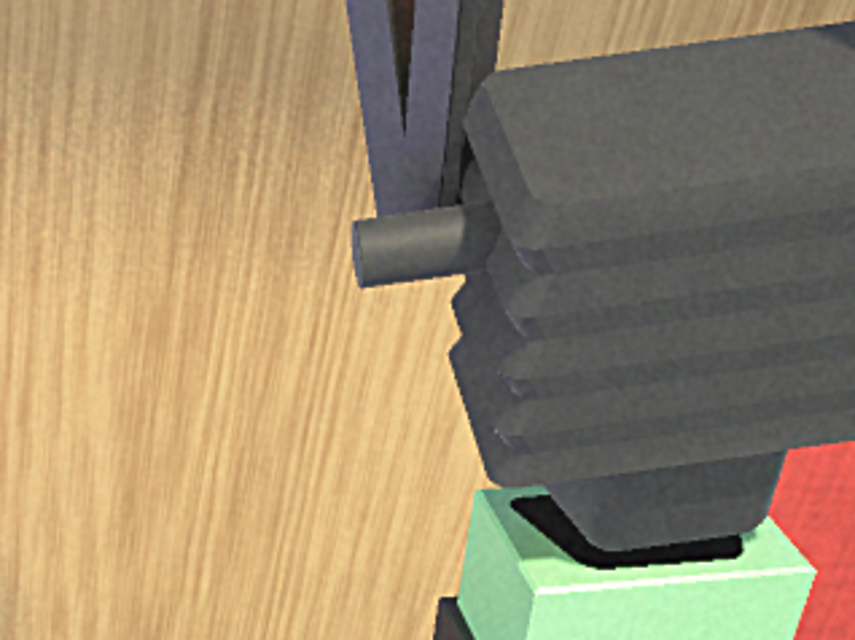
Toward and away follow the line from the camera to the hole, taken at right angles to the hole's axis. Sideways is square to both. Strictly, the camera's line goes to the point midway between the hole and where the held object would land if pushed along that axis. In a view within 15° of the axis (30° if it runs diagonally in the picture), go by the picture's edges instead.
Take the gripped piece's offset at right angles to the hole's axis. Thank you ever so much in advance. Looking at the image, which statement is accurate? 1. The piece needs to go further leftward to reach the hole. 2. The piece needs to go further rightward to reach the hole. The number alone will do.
1

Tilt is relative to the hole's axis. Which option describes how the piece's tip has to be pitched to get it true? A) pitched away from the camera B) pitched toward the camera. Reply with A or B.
B

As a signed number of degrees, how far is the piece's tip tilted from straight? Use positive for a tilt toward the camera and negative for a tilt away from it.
-14.8°

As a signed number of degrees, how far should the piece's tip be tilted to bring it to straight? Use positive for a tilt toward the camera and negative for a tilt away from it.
+14.8°

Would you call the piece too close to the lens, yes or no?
Yes

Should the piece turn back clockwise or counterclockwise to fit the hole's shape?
counterclockwise
